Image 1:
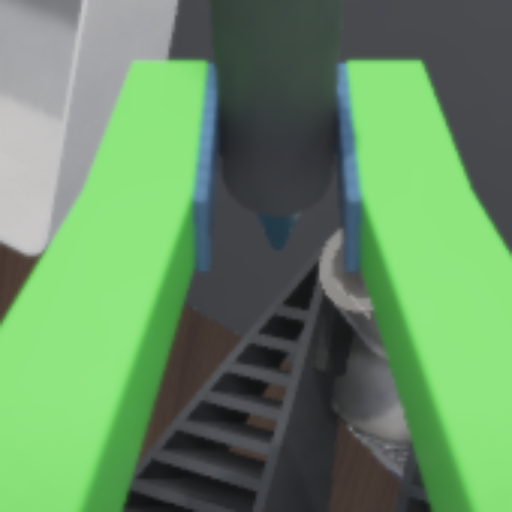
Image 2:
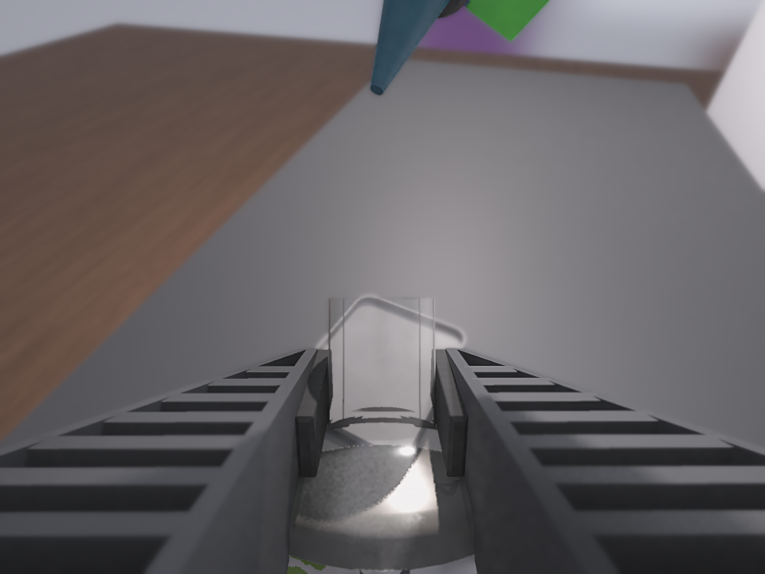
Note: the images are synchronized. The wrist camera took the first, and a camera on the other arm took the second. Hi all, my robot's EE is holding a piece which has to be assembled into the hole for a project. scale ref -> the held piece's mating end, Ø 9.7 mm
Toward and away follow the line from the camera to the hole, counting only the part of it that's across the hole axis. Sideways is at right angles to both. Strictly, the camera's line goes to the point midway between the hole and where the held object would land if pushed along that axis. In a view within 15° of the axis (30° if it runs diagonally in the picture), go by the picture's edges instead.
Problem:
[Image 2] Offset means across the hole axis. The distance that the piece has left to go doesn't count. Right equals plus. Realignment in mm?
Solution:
0.7 mm
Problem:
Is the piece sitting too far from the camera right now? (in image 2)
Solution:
No
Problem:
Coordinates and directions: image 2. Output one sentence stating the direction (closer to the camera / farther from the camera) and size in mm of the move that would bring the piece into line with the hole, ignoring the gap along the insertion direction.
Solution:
Move it 10.6 mm farther from the camera.
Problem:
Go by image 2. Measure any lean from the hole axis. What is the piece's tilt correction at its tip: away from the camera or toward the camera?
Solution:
The tip needs 9° away from the camera.
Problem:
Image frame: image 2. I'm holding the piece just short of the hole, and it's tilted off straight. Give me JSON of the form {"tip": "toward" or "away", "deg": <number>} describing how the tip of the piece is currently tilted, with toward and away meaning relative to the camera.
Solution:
{"tip": "toward", "deg": 9}
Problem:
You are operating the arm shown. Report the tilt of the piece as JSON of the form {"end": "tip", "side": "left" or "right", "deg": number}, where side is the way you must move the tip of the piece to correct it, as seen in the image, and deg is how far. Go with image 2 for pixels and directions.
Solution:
{"end": "tip", "side": "right", "deg": 20}
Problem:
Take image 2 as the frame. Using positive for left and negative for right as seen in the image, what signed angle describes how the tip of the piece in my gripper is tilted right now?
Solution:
20°
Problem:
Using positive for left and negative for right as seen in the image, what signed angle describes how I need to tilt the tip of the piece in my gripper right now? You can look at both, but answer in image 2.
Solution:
-20°
